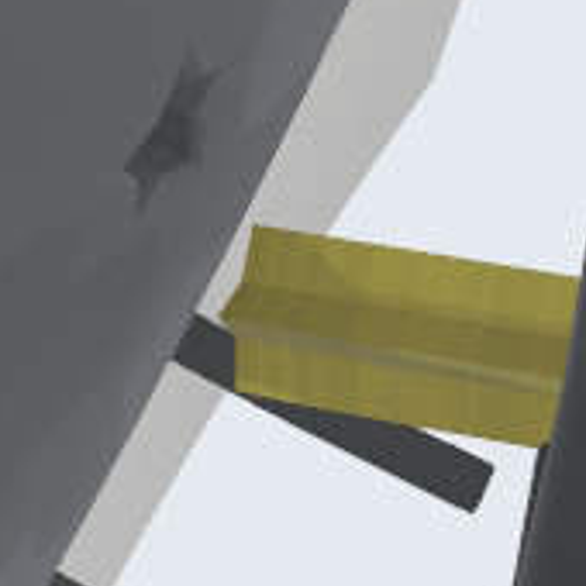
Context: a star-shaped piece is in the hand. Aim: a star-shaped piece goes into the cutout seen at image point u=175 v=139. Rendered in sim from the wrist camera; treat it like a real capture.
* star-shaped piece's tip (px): [254, 305]
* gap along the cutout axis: 11 mm
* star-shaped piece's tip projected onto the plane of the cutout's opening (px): [169, 260]
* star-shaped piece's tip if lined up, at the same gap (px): [272, 190]
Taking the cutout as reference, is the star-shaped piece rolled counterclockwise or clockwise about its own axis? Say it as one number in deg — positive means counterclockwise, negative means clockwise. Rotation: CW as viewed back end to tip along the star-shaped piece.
-19
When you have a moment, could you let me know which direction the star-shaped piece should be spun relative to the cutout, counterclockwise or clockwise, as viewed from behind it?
Counterclockwise
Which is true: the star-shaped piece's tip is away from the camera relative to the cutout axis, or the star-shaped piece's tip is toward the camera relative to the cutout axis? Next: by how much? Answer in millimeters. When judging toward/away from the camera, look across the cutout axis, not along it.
away, 16 mm
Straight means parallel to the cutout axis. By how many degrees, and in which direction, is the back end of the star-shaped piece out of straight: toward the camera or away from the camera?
11°, toward the camera
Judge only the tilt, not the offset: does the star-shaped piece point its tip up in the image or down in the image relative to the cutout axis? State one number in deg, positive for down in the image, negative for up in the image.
16
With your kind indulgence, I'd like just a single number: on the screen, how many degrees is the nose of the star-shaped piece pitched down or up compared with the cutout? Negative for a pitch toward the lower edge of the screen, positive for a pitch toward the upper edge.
-16°
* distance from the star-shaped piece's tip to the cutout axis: 19 mm
